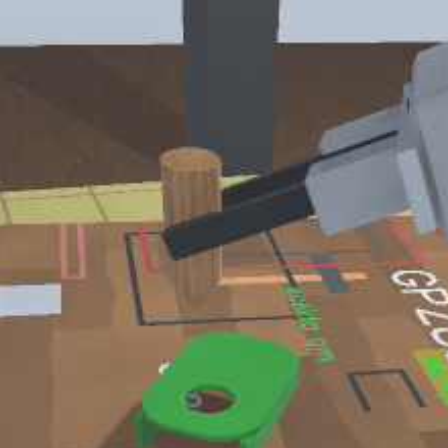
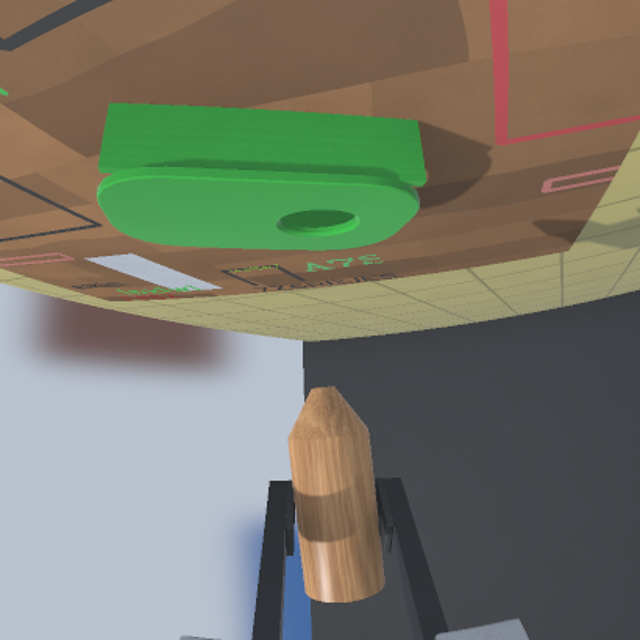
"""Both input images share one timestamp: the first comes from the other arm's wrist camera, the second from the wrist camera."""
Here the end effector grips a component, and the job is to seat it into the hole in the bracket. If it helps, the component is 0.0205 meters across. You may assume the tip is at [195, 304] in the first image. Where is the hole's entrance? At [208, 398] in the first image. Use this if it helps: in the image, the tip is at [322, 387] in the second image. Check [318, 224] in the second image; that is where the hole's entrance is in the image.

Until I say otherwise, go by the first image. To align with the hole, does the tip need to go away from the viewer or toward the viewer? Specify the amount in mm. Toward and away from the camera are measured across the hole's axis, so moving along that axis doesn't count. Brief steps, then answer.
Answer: The first image: tip at [195, 304], hole at [208, 398]
The second image: tip at [322, 387], hole at [318, 224]
Let g be the gap along the axis, d the offset away from the first image's camera, and s the offset to the right in the first image
s ≈ -4.7 mm
In the first image it looks 36.2 mm out along the axis: 0.83 g + 0.56 d = 36.2
In the second image it looks -0.3 mm across the axis (right is positive): -0.98 d - 0.19 s = -0.3
Solving: g = 42.8 mm, d = 1.2 mm
So: toward, 1.2 mm

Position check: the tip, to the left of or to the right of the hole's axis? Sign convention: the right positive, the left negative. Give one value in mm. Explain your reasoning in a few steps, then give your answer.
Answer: Tip at [195, 304], hole at [208, 398]
Gap along the axis ≈ 42.9 mm
Pushed straight in, it lands at [197, 396]
Its miss has a component of 11.1 px to the left
Scale that way ≈ 2.38 px/mm
Offset = 11.1 / 2.38 = 4.7 mm
So: -4.7

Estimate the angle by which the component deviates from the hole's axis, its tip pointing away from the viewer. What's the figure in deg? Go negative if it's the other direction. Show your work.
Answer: If it were straight, the component would be seen about 62° from end-on
It's seen about 58° from end-on
Its rear end leans 62 - 58 = 4° toward the viewer, so its tip points away from the viewer
So: 4
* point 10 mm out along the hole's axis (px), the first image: [208, 378]
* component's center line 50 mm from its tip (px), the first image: [191, 178]
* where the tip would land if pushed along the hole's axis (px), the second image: [317, 229]
